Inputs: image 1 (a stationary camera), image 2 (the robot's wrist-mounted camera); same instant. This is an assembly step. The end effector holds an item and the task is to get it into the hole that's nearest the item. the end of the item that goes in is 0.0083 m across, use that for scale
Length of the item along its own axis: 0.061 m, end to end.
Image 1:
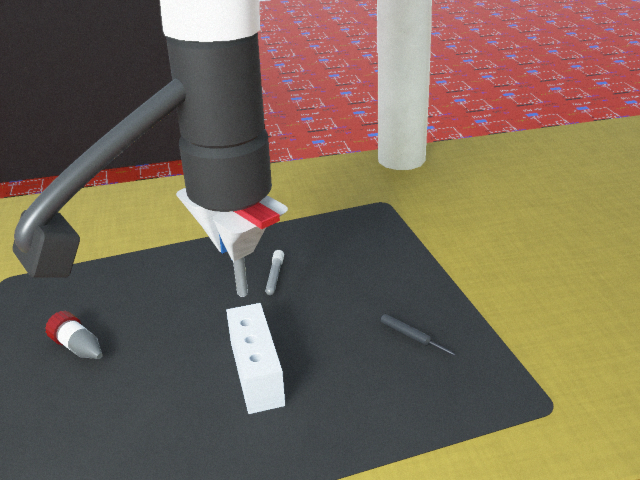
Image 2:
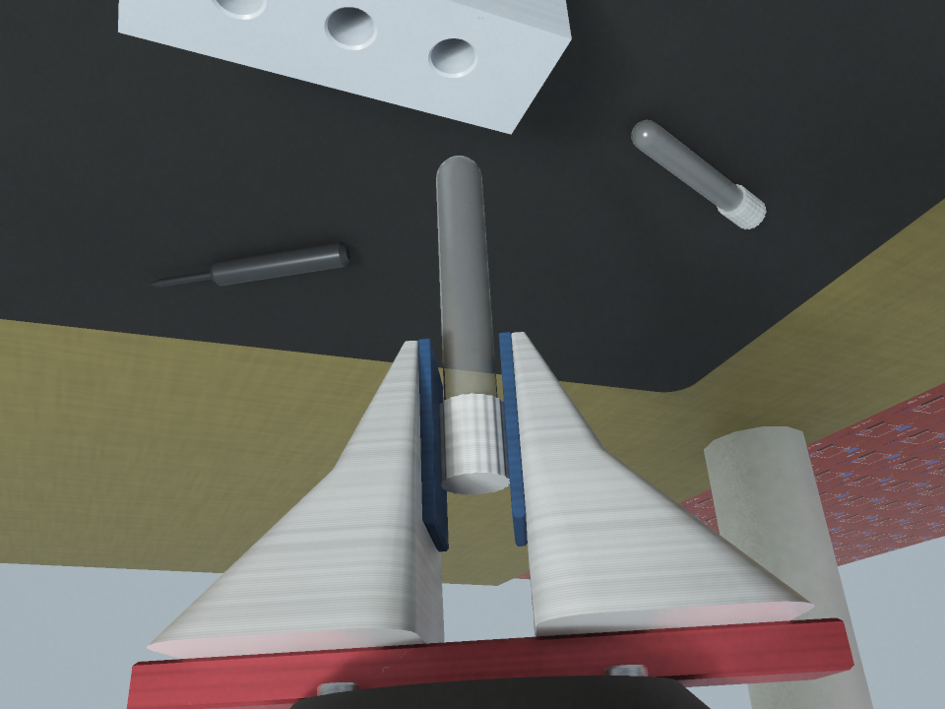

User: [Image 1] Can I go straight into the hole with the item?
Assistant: Yes. It's lined up and straight, so slide it straight in.
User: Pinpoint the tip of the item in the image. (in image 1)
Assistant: (242, 295)
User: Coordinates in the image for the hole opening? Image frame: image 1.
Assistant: (245, 322)
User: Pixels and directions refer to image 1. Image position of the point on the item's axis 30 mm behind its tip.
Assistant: (239, 263)
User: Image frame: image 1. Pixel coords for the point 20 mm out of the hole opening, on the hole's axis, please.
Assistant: (243, 302)
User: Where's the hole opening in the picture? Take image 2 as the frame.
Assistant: (453, 58)
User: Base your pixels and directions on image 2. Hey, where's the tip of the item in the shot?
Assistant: (458, 161)
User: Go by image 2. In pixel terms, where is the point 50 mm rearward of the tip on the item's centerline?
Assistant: (471, 415)
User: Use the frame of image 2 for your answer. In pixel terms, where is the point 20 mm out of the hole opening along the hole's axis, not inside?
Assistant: (457, 136)
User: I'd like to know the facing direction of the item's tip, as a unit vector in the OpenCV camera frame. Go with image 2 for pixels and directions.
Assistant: [-0.05, -0.89, 0.46]
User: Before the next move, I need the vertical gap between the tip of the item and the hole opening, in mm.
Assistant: 26.1 mm
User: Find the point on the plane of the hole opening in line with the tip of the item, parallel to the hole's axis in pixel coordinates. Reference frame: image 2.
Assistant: (452, 59)
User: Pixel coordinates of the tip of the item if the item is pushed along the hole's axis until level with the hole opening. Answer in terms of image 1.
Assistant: (246, 322)
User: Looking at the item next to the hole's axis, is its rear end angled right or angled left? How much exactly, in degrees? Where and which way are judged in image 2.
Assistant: 0°
